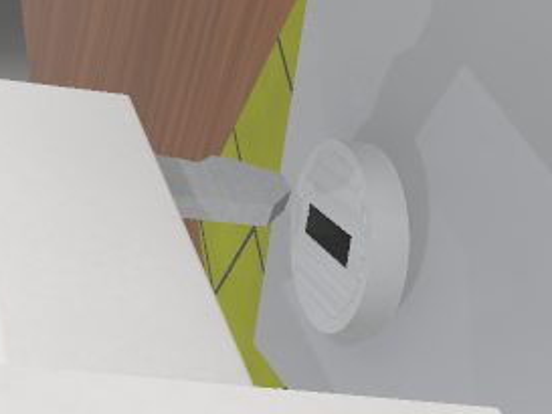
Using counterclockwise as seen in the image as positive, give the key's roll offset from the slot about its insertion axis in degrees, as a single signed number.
-18
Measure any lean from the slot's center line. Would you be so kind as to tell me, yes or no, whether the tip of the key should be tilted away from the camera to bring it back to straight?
No
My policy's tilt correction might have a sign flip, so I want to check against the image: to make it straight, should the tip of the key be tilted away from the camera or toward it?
The tip should be tilted toward the camera.
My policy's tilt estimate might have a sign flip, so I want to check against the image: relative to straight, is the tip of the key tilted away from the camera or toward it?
The tip is tilted away from the camera.
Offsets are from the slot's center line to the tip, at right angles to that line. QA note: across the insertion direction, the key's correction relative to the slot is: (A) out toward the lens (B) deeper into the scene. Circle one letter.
A
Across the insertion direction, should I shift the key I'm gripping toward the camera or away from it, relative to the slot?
I should shift it toward the camera.
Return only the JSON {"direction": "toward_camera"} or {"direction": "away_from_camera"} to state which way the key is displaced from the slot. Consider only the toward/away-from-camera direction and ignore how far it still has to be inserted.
{"direction": "away_from_camera"}
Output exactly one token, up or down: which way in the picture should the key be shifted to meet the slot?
down
